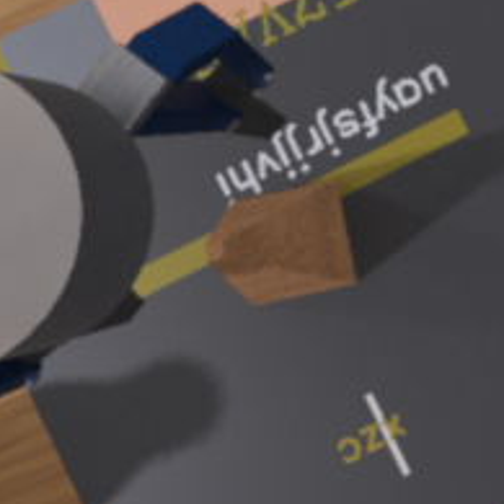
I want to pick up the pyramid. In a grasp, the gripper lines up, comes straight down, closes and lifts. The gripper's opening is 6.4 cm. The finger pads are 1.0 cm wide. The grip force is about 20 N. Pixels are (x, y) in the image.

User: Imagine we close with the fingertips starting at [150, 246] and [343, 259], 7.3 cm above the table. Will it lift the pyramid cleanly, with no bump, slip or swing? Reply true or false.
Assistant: true
